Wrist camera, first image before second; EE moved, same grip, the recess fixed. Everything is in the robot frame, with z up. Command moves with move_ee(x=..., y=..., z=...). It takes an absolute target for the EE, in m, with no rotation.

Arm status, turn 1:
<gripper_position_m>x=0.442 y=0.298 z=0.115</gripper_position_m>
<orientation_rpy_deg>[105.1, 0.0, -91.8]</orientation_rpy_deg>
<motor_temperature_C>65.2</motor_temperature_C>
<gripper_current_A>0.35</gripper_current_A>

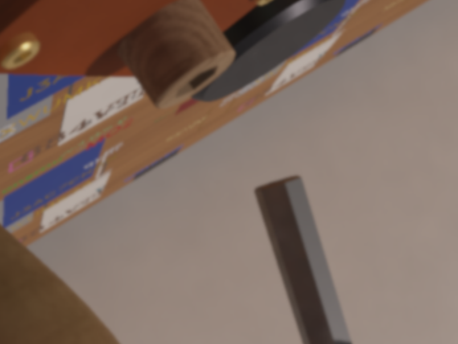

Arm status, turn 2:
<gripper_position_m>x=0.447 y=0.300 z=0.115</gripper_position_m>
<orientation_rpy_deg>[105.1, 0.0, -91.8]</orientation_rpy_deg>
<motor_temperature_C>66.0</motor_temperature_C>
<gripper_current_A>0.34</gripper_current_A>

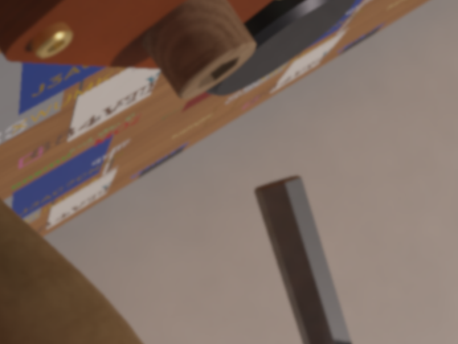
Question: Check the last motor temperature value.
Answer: 66.0 C
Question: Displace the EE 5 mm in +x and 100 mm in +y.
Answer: move_ee(x=0.452, y=0.400, z=0.115)
